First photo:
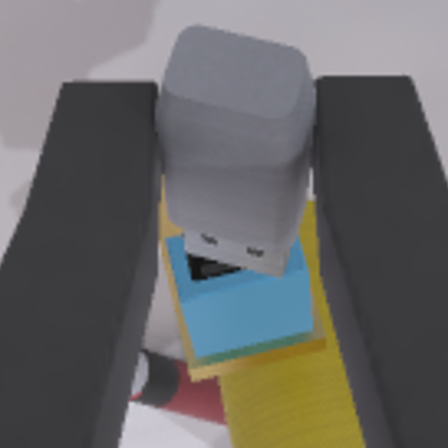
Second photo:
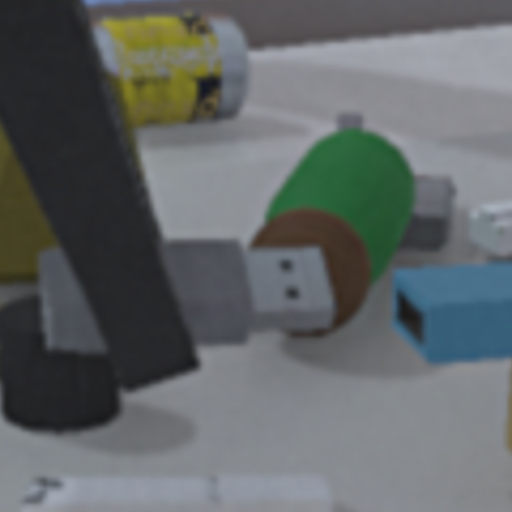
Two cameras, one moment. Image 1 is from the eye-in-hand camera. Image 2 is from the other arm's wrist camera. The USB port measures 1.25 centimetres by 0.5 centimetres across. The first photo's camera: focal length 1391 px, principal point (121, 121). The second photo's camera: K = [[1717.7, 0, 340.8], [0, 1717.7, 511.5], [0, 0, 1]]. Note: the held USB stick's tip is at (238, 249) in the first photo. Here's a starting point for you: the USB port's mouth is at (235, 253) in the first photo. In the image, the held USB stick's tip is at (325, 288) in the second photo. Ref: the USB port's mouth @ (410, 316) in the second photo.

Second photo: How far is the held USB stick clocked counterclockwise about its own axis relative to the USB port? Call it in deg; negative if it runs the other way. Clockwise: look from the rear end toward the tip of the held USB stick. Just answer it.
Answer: -30

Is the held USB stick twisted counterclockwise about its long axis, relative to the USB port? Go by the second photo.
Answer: no

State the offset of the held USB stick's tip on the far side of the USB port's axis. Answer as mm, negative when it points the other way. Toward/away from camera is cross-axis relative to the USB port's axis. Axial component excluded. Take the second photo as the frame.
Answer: -2

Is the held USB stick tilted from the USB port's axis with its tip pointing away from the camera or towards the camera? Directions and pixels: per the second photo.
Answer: towards

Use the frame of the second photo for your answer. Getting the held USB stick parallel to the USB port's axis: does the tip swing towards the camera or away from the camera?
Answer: away

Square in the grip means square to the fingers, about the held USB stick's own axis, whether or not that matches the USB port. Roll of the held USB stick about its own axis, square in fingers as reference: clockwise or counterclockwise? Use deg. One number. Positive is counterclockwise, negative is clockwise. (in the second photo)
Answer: -17

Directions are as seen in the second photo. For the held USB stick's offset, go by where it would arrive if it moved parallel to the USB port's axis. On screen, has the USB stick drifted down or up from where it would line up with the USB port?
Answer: Up

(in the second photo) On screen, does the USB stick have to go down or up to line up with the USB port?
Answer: Down
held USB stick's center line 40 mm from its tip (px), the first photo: (235, 72)
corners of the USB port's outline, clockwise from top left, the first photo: (183, 247), (278, 225), (287, 259), (192, 283)
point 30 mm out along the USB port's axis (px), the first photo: (214, 145)
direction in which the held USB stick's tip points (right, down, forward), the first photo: [0.08, 0.49, 0.87]
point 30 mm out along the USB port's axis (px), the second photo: (212, 331)
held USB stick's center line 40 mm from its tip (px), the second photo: (46, 299)
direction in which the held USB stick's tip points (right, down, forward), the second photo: [0.97, -0.07, 0.23]
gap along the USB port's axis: 13 mm
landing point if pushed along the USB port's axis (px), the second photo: (411, 282)
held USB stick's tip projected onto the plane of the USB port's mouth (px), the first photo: (245, 291)

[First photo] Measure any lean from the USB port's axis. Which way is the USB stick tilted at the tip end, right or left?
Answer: Left

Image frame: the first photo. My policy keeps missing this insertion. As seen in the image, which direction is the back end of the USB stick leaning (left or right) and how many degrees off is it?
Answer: Right, 4 degrees

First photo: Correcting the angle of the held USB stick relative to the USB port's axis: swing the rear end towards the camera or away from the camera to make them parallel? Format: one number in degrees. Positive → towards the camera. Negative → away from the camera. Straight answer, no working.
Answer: 0
